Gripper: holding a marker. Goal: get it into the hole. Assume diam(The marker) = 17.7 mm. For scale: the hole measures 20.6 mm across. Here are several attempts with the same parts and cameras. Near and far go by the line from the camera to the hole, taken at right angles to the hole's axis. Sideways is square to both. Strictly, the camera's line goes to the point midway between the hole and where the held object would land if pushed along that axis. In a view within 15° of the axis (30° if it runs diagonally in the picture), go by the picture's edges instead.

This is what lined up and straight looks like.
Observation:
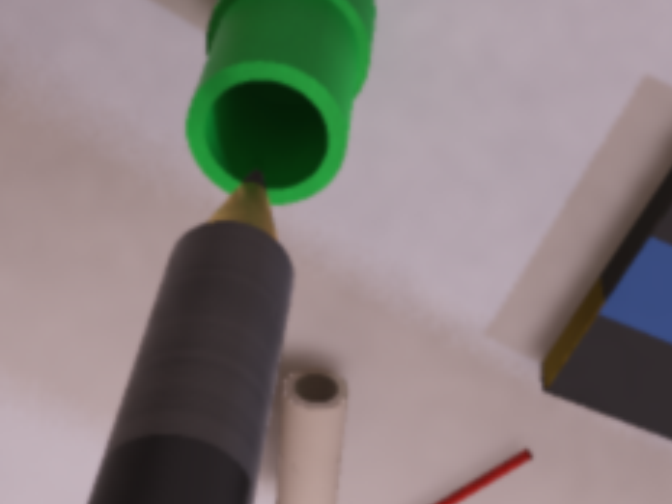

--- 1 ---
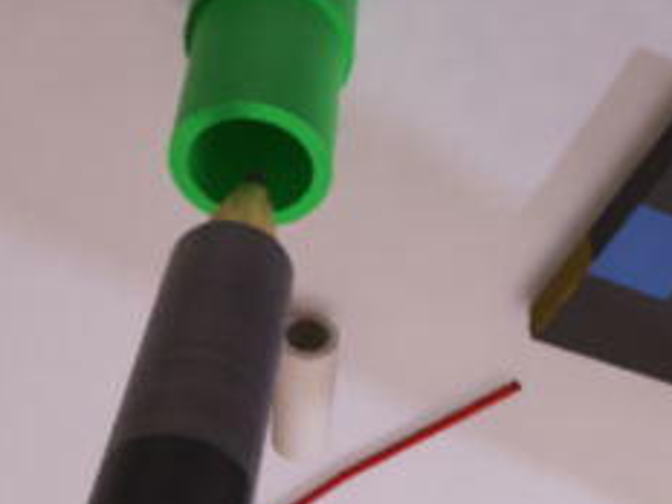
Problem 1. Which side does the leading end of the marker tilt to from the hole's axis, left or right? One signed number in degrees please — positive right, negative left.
3
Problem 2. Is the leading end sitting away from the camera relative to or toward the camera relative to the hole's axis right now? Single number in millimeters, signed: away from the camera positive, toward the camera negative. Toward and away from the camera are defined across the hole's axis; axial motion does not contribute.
-4
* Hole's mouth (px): (250, 167)

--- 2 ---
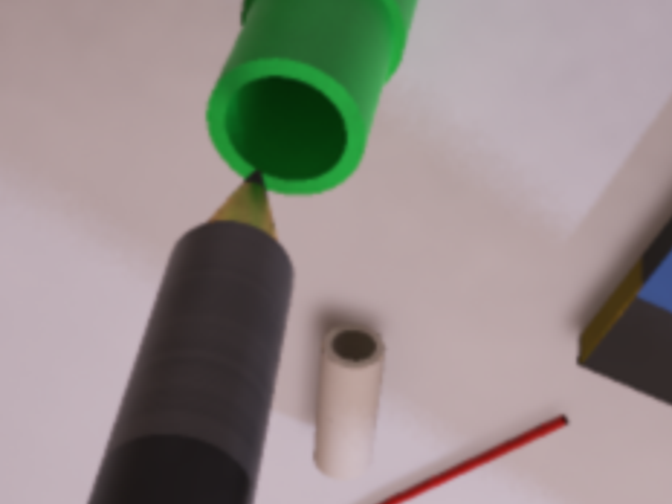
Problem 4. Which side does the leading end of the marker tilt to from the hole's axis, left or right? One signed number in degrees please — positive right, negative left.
-3
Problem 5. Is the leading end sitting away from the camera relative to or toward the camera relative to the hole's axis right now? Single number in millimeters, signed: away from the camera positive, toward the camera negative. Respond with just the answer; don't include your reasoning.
1
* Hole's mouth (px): (285, 130)

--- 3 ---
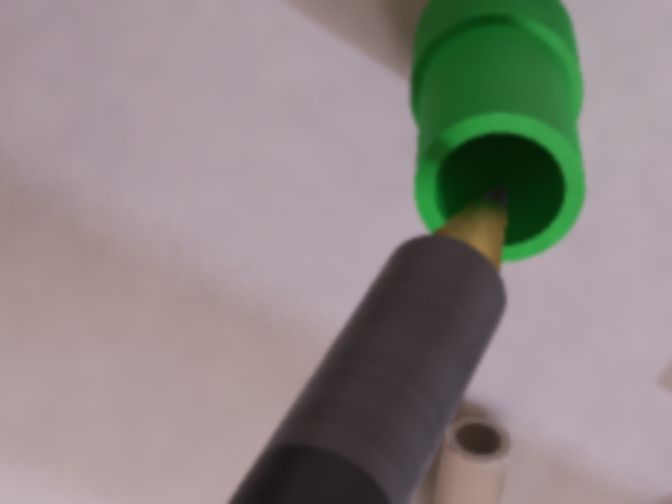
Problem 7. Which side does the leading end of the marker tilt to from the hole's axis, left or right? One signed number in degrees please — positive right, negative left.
17
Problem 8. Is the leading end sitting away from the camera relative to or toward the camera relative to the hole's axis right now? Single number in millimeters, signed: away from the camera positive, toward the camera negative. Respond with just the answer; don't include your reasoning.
-1
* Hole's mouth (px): (499, 191)

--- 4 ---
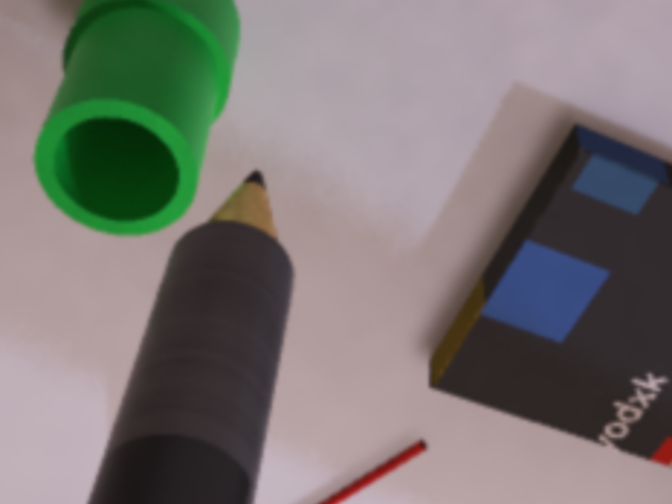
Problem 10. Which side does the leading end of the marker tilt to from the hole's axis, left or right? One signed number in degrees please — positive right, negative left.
3
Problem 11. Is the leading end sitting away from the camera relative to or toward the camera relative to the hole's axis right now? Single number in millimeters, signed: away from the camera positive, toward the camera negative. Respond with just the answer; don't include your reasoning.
-13
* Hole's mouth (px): (116, 170)

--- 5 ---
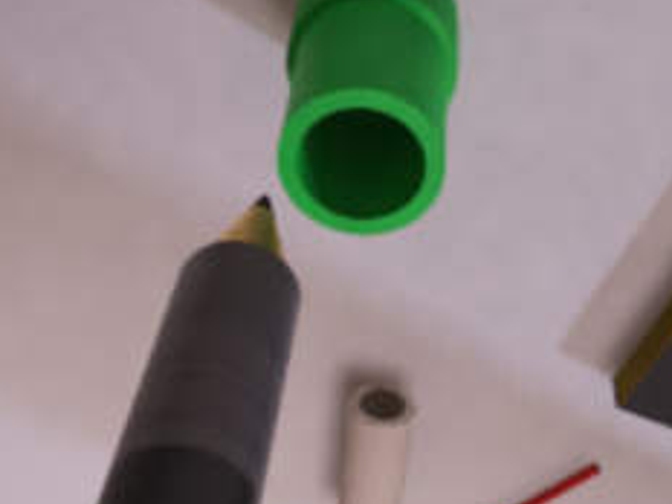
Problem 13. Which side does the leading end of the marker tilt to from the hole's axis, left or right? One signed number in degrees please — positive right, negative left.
1
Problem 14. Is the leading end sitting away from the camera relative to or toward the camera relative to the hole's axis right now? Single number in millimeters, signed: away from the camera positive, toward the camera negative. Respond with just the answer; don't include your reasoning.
9
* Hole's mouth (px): (361, 165)

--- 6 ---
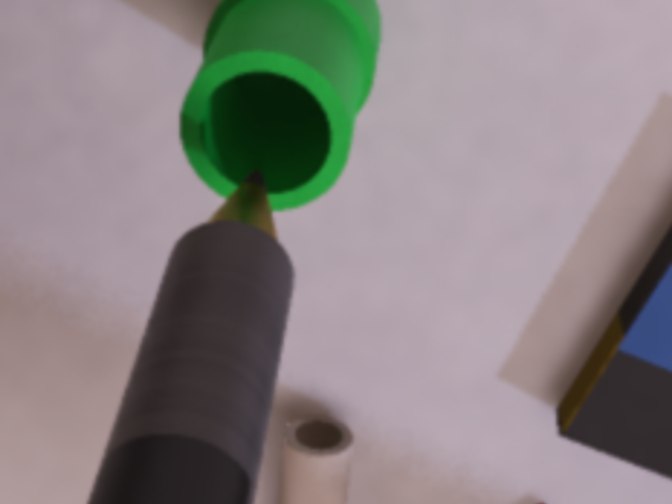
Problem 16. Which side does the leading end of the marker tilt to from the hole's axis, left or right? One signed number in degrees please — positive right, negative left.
-2
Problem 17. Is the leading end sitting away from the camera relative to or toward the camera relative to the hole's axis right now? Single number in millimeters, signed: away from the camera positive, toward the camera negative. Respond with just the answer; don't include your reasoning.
7
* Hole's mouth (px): (265, 134)

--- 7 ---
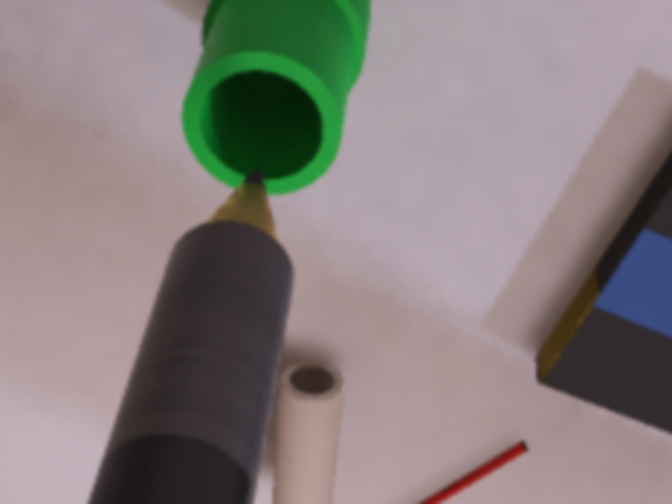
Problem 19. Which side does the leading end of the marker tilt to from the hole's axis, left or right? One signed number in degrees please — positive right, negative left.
0
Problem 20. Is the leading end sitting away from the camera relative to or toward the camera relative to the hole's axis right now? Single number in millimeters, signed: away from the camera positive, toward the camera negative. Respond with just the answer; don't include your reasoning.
0
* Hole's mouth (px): (262, 126)
